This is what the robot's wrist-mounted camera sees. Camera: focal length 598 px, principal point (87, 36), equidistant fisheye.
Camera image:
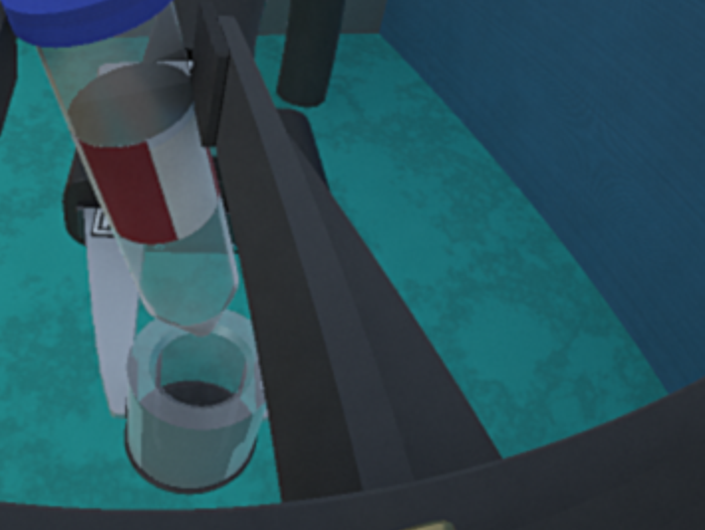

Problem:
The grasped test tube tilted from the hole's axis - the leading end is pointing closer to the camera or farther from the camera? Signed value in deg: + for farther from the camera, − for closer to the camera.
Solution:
6
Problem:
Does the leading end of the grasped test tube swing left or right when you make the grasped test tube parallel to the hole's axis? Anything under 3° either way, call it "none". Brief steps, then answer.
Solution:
Leading end at (202, 327)
50 mm back along its center line: (164, 205)
If it were straight, that would be at (218, 188)
The difference has a component of 51.7 px left
At about 4.81 px/mm, that's 51.7 / 4.81 = 10.7 mm
Its back end leans asin(10.7 / 50) = 12° that way, so its leading end points right
Answer: left
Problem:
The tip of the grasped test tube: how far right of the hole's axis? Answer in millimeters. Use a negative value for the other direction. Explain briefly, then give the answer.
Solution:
Leading end at (202, 327), hole at (202, 364)
Gap along the axis ≈ 16.7 mm
Pushed straight in, it lands at (198, 359)
Its miss has a component of 4.4 px left
Scale that way ≈ 3.52 px/mm
Offset = 4.4 / 3.52 = 1.2 mm
Answer: -1.2
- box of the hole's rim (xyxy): [156, 328, 248, 402]
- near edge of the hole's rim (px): (196, 402)
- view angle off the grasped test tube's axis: 32°
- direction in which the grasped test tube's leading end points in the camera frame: [0.29, 0.83, 0.47]
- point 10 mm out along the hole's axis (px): (205, 345)
